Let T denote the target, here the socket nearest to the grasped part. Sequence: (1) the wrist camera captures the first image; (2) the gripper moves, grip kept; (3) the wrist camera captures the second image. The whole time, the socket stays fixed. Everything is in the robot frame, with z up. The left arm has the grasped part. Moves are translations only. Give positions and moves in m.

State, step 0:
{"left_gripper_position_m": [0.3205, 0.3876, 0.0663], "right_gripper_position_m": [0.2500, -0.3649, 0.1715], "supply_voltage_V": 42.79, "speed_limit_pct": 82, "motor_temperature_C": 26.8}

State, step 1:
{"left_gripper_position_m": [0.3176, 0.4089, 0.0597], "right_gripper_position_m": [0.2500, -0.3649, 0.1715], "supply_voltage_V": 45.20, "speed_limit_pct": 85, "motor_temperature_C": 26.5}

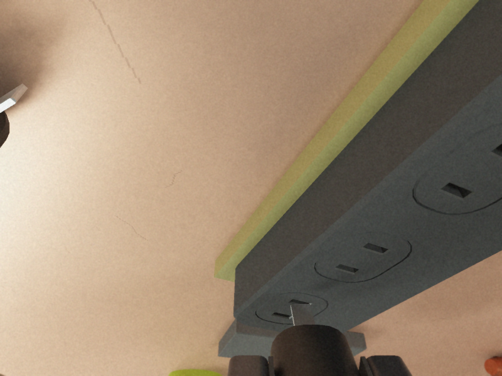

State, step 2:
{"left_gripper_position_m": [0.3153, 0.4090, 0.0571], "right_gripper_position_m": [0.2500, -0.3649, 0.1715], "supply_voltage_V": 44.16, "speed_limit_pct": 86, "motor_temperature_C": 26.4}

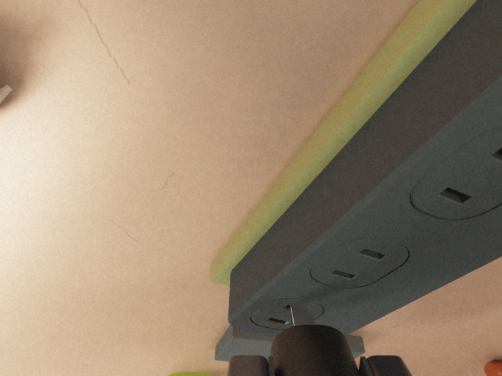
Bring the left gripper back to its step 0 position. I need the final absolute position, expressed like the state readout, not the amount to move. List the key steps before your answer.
Now at [0.3153, 0.4090, 0.0571]
Move by [0.0052, -0.0214, 0.0092]
x: 0.3153 + 0.0052 = 0.3205
y: 0.4090 - 0.0214 = 0.3876
z: 0.0571 + 0.0092 = 0.0663
Answer: [0.3205, 0.3876, 0.0663]
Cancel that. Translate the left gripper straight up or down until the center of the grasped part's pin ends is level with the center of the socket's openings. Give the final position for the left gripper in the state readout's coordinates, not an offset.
[0.3153, 0.4090, 0.0528]
